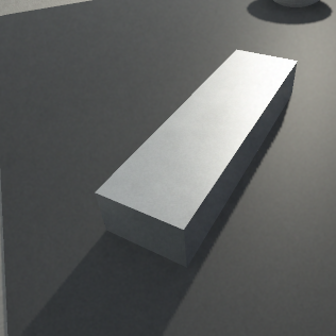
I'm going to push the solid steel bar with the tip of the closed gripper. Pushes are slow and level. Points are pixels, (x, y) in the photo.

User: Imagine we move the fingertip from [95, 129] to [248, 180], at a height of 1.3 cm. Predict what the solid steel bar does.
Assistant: It slides, and turns counterclockwise by about 40° (seen from above).
